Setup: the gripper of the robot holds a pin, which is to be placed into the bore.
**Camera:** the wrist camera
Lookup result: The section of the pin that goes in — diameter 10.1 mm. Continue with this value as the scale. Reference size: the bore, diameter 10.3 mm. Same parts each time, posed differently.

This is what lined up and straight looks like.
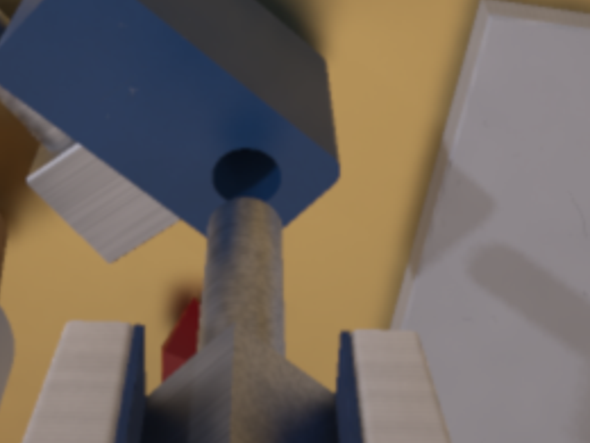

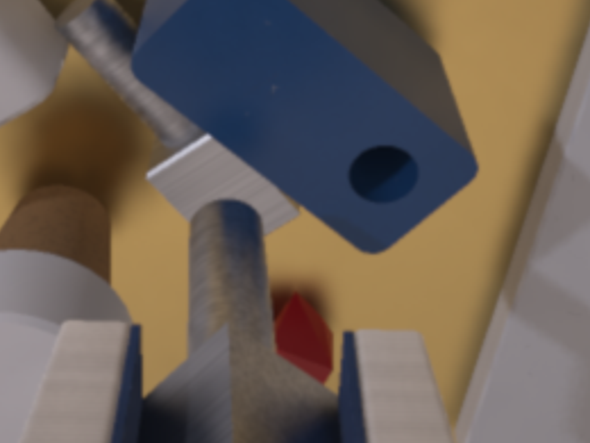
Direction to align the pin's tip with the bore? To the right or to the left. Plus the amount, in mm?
Right, 22.5 mm
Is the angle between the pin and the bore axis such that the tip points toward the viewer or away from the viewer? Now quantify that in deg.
Away, 1°
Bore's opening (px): x=383, y=174

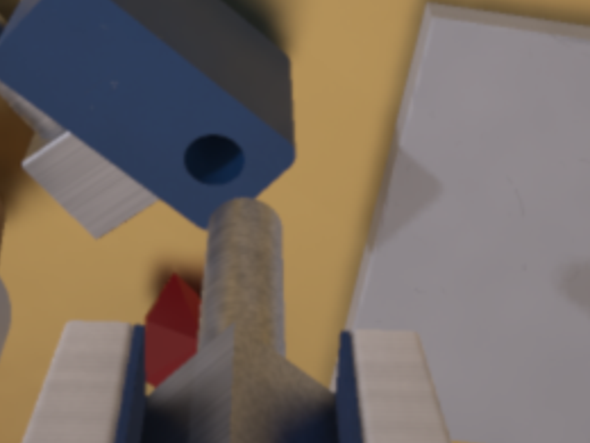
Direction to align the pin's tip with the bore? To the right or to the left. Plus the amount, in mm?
Left, 5.2 mm
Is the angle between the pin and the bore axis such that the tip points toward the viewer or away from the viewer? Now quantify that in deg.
0°
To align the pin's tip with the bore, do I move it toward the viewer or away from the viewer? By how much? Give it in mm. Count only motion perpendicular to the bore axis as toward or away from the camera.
Away, 9.5 mm
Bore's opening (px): x=214, y=160
